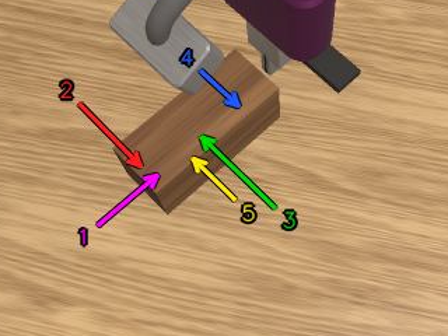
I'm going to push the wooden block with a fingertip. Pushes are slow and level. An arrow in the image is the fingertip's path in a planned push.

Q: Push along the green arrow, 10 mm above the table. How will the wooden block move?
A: It slides along with almost no turn.
